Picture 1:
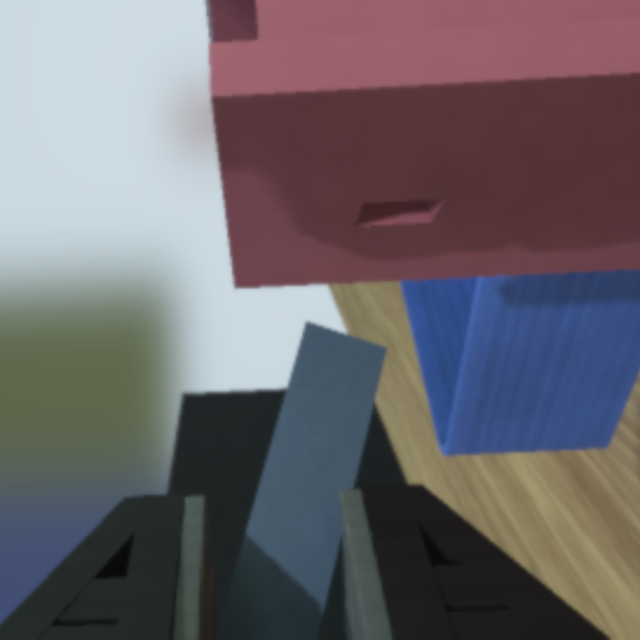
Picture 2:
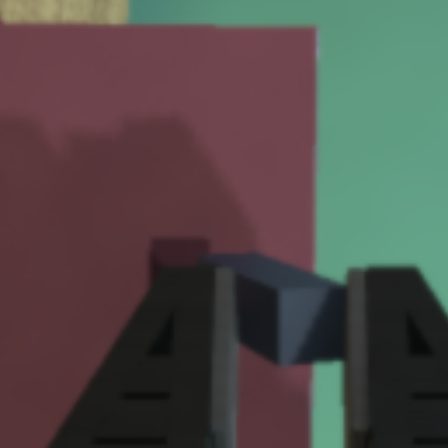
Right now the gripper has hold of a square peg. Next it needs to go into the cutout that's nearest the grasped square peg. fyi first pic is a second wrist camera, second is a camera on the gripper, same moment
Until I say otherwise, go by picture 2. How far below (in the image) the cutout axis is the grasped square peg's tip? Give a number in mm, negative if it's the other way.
+0.1
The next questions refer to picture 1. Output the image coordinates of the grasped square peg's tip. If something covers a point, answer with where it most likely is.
[343, 340]
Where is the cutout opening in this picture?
[398, 213]
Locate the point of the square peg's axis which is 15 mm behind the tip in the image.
[294, 523]
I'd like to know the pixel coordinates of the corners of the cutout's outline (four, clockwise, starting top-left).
[363, 203], [445, 199], [430, 222], [354, 226]
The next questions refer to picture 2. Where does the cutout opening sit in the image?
[178, 269]
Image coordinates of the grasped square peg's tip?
[226, 285]
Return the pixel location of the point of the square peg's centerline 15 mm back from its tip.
[273, 306]
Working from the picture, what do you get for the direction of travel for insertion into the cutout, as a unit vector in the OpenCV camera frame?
[0.00, -0.05, 1.00]
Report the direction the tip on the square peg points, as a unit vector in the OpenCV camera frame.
[-0.36, -0.05, 0.93]
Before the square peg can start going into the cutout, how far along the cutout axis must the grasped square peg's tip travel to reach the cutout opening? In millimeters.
11.2 mm
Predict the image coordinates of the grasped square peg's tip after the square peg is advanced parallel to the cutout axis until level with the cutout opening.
[231, 270]
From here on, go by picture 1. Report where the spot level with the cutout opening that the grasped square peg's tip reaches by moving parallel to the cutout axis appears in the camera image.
[330, 216]
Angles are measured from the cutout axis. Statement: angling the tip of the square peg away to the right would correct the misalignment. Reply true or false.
false
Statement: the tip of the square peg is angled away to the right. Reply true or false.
true
